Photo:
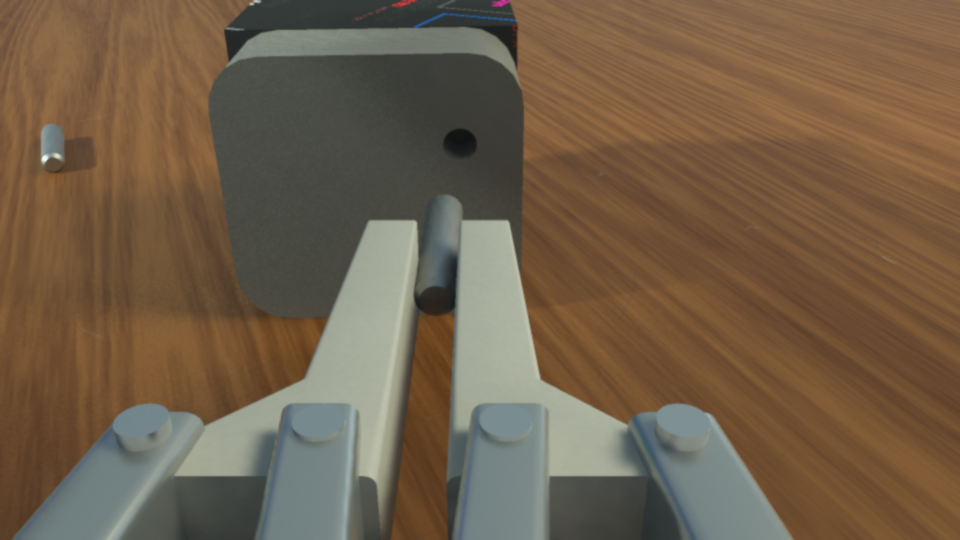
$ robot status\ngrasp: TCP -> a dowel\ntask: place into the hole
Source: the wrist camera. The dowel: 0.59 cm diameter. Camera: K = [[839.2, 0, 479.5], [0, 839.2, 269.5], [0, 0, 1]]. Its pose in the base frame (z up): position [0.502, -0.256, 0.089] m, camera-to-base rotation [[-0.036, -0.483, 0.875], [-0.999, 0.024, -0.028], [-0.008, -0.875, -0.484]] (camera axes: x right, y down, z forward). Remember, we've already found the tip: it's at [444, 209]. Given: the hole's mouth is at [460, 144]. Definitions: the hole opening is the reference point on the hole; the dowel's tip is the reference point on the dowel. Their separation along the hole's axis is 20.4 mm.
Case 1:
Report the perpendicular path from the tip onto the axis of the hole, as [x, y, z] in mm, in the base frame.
[0.0, -2.9, 3.3]
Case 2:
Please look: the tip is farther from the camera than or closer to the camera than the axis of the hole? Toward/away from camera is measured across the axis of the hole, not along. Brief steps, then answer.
Tip at [444, 209], hole at [460, 144]
Gap along the axis ≈ 20.4 mm
Pushed straight in, it lands at [444, 162]
Its miss has a component of 17.2 px farther from the camera
Scale that way ≈ 5.23 px/mm
Offset = 17.2 / 5.23 = 3.3 mm
Answer: farther
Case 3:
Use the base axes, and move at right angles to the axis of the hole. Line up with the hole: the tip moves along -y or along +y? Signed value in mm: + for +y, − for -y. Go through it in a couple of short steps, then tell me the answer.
Move right ≈ 2.9 mm, along [0.00, -1.00, 0.00]
Move farther from the camera ≈ -3.3 mm, along [0.00, 0.00, -1.00]
y: 2.9 × -1.0 + -3.3 × 0.0 = -2.9 mm
Answer: -2.9
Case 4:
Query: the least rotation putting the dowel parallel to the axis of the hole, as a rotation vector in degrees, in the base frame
[0, -1, 2]
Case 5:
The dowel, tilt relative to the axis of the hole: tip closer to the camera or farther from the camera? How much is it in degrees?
1° farther
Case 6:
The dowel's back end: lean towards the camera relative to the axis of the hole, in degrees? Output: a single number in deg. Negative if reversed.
1
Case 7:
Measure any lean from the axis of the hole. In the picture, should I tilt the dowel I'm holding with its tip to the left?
Yes
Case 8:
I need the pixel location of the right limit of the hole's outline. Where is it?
[477, 144]
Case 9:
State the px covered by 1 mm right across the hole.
5.6
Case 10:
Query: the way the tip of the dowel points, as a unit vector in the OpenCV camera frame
[0.00, -0.47, 0.88]
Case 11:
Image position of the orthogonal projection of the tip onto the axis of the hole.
[462, 190]
